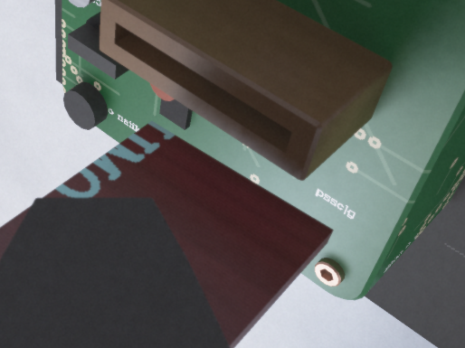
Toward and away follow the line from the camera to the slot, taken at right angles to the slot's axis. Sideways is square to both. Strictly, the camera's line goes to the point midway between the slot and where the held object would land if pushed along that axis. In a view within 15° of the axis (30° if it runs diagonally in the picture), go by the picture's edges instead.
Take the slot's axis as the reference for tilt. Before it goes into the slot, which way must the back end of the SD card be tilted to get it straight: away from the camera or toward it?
The back end must be tilted 9° away from the camera.
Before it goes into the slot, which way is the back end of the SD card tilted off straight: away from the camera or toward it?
The back end is tilted 9° toward the camera.
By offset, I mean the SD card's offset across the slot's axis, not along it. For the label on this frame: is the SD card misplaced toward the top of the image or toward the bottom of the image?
Bottom
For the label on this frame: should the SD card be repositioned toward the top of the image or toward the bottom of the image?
Top
